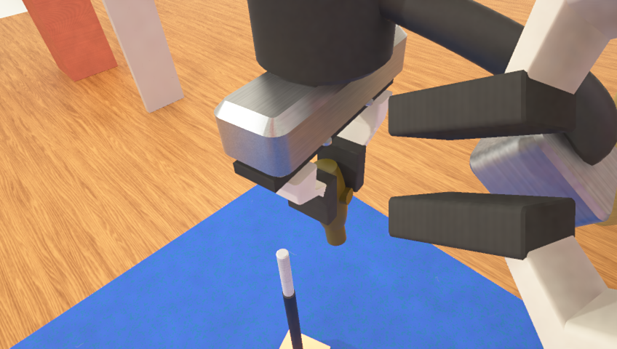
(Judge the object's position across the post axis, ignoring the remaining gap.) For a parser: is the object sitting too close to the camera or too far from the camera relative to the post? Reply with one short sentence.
It is too far from the camera.

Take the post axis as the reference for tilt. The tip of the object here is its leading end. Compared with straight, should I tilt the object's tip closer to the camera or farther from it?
Farther from the camera.

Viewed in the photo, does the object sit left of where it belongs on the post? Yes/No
No

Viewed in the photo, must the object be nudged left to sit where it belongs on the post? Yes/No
Yes

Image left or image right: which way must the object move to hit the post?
Image left

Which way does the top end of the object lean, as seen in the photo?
Left
